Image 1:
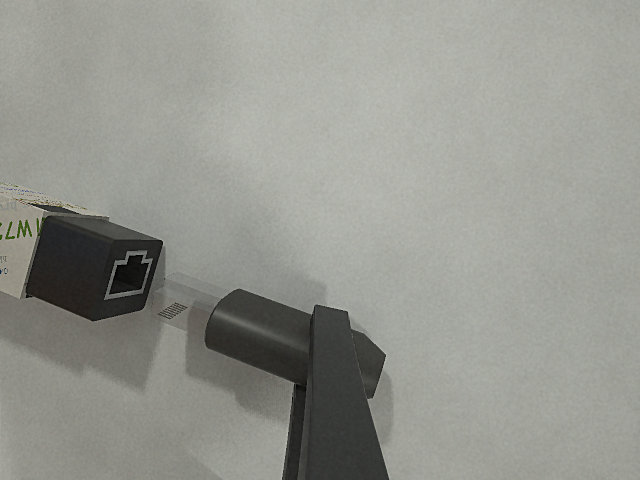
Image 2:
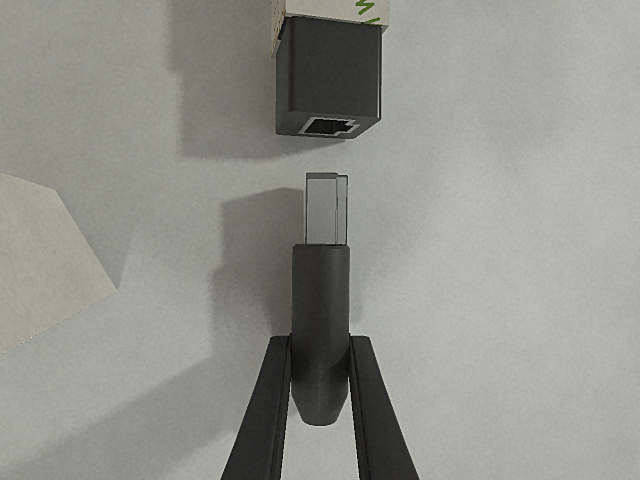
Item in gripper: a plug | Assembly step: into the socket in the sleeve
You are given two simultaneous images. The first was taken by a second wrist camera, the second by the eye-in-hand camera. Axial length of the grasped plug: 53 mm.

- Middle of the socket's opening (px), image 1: (129, 277)
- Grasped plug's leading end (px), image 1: (166, 295)
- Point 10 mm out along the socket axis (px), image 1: (165, 291)
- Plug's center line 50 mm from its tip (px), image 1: (368, 371)
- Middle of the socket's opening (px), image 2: (325, 126)
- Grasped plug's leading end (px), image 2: (321, 175)
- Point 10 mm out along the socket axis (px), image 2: (324, 172)
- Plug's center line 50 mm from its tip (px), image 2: (319, 403)
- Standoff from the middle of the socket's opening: 10.7 mm
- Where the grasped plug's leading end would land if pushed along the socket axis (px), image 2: (322, 126)
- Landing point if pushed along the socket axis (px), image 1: (128, 280)
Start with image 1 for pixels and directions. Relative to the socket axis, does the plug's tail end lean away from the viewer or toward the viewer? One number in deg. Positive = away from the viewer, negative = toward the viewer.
1
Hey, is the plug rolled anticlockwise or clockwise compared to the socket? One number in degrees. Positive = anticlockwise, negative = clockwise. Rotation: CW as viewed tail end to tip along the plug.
14
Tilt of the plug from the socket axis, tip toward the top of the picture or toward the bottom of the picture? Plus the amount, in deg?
0 deg
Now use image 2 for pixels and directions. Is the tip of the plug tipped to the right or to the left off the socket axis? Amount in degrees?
0 deg
